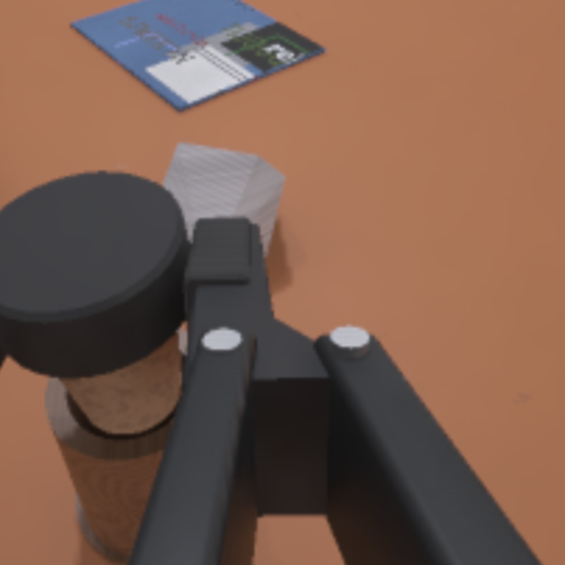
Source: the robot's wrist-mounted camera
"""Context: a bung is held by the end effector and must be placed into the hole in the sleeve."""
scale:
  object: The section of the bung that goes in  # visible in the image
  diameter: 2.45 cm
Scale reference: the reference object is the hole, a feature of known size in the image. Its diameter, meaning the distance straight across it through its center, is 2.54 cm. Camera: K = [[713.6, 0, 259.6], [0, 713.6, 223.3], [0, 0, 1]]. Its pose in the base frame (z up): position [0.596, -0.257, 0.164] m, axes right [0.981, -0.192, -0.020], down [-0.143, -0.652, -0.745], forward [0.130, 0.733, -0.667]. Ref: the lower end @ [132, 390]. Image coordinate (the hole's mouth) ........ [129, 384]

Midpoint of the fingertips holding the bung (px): [103, 281]
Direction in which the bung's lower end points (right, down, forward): [0.10, 0.75, 0.66]
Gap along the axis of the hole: 0.4 cm
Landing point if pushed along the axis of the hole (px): [135, 401]
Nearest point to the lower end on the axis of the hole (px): [127, 373]
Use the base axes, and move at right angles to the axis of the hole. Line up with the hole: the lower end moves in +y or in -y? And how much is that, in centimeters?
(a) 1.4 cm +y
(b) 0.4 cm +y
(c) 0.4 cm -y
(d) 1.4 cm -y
b
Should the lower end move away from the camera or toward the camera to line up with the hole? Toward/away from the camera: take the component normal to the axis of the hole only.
Away
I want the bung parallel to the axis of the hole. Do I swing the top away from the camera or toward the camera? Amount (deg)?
Toward, 2°
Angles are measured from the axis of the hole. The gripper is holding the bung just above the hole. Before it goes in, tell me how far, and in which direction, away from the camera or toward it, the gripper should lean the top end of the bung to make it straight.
2 degrees, toward the camera
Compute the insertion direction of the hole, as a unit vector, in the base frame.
[0.00, 0.00, -1.00]
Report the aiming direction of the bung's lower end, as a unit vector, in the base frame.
[0.08, -0.02, -1.00]
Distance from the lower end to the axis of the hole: 0.4 cm
